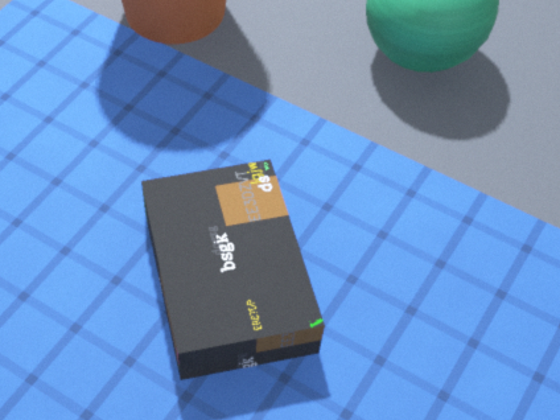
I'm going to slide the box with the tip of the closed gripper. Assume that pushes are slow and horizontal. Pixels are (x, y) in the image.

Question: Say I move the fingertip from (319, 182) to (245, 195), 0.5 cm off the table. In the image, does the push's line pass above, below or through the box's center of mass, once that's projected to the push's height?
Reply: Above it

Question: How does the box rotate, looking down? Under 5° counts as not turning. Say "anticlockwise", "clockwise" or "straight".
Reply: anticlockwise
